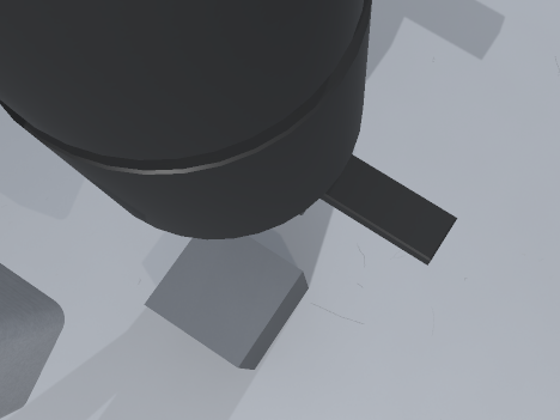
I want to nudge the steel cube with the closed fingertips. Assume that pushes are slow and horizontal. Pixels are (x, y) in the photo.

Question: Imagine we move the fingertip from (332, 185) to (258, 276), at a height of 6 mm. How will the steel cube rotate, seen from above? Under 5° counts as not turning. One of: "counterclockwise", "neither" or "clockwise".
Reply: neither
